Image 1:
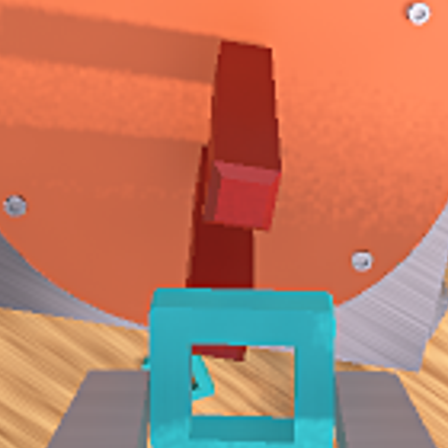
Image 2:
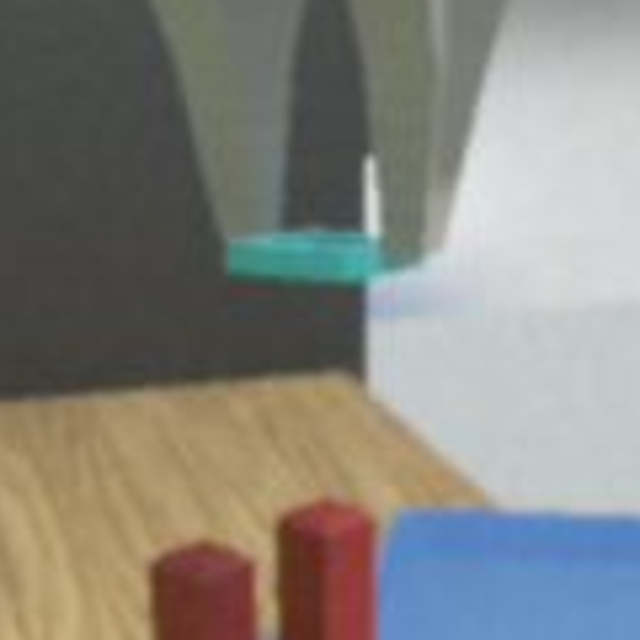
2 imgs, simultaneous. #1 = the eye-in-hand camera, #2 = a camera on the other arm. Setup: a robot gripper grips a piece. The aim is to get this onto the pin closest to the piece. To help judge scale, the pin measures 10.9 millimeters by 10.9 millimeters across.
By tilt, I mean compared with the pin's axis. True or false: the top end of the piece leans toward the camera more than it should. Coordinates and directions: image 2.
False
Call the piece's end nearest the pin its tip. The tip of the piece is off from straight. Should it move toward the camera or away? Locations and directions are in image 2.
away
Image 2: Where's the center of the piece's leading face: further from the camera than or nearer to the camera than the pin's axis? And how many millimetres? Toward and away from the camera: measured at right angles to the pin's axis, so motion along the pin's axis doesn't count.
0.4 mm further
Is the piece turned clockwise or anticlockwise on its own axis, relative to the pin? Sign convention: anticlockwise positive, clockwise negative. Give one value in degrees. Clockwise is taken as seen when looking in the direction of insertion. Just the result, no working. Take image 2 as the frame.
+9.8
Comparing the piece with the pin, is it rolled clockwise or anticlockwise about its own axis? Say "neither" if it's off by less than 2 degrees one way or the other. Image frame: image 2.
anticlockwise
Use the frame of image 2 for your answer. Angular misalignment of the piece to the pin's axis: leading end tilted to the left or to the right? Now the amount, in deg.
1.2 degrees left
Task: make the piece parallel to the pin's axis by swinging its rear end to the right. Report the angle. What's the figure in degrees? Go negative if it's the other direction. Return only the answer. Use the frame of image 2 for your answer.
-1.2
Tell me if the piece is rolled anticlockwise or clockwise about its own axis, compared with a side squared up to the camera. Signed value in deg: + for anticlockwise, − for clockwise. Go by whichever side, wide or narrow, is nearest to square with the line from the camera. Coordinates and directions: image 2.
-34.6
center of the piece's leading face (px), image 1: (242, 369)
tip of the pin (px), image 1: (241, 202)
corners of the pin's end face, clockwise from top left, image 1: (222, 177), (269, 185), (261, 227), (214, 220)
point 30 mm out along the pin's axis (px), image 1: (241, 336)
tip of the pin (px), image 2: (325, 508)
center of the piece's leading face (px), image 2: (327, 269)
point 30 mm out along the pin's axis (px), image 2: (324, 312)
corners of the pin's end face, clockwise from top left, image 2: (289, 508), (325, 496), (361, 507), (325, 520)
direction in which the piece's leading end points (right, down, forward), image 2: [0.01, 0.95, 0.31]
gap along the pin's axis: 36.2 mm
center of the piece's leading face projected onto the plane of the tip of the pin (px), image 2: (328, 507)
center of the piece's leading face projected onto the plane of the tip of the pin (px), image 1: (242, 199)
